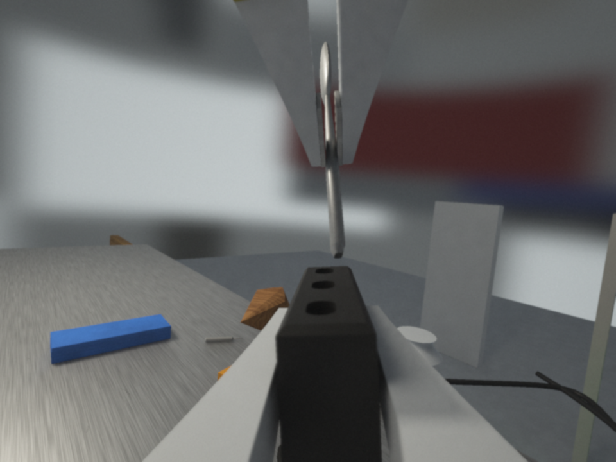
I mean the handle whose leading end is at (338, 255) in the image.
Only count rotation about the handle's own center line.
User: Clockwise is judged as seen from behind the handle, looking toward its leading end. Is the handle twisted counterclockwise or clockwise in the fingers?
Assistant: counterclockwise
